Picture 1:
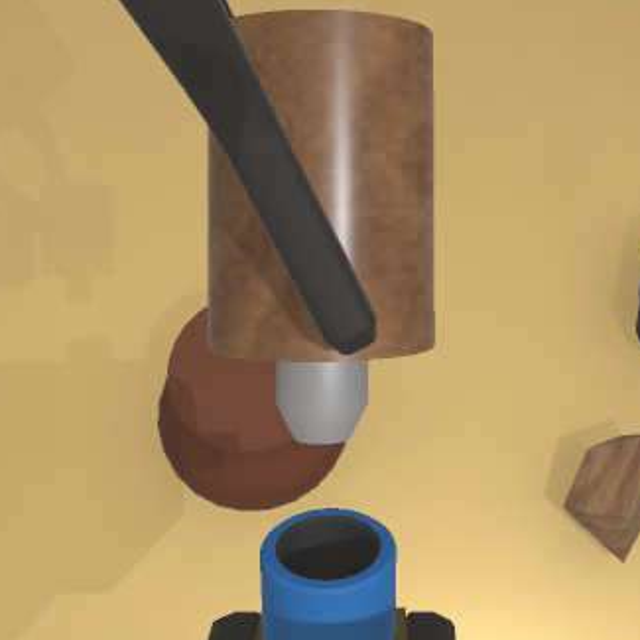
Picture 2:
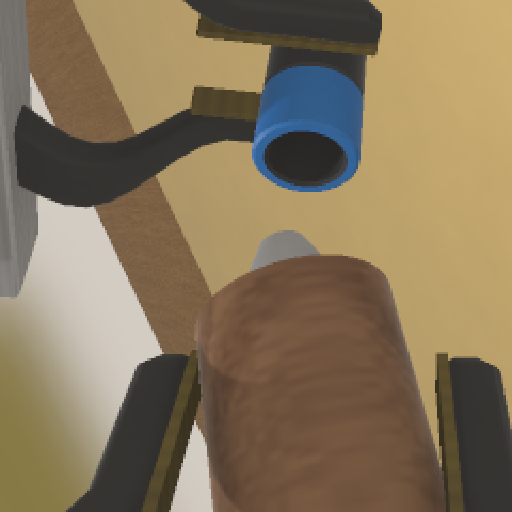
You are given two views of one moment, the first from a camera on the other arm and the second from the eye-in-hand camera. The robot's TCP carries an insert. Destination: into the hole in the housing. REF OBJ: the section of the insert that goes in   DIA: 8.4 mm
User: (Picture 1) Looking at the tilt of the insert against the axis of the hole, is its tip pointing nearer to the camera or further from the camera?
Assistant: Nearer

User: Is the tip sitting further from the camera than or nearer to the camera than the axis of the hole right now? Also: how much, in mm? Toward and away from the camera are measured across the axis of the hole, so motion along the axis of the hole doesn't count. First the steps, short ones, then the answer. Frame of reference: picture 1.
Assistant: Picture 1: tip at (322, 437), hole at (328, 545)
Picture 2: tip at (281, 244), hole at (305, 159)
Let g be the gap along the axis, d the offset away from picture 1's camera, and s the offset to the right in picture 1
s ≈ -0.4 mm
In picture 1 it looks 9.5 mm out along the axis: 0.81 g + 0.58 d = 9.5
In picture 2 it looks -1.5 mm across the axis (right is positive): 1.0 d + 0.03 s = -1.5
Solving: g = 12.8 mm, d = -1.5 mm
Answer: Nearer, 1.5 mm

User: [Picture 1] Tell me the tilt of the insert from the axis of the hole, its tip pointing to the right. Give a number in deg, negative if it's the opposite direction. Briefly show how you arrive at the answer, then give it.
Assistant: Tip at (322, 437)
30 mm back along its center line: (322, 116)
If it were straight, that would be at (317, 117)
The difference has a component of 4.4 px to the right
At about 11.25 px/mm, that's 4.4 / 11.25 = 0.4 mm
Its tail end leans asin(0.4 / 30) = 1° that way, so its tip points to the left
Answer: -1

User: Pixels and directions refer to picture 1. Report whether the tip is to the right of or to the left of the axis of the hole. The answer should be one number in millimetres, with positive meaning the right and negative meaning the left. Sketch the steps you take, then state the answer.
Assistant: Tip at (322, 437), hole at (328, 545)
Gap along the axis ≈ 12.7 mm
Pushed straight in, it lands at (324, 555)
Its miss has a component of 3.9 px to the left
Scale that way ≈ 10.26 px/mm
Offset = 3.9 / 10.26 = 0.4 mm
Answer: -0.4
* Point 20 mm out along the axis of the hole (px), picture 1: (325, 358)
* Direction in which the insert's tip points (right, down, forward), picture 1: [0.00, 1.00, -0.02]
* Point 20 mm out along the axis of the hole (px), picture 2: (287, 306)
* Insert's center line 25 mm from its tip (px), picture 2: (325, 475)
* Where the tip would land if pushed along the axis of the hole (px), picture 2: (293, 156)

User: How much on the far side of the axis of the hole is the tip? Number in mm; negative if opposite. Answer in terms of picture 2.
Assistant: -0.3

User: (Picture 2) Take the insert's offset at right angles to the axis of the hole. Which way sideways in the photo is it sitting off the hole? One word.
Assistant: left

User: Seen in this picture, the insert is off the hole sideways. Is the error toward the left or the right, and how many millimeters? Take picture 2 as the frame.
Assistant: Toward the left, 1.5 mm
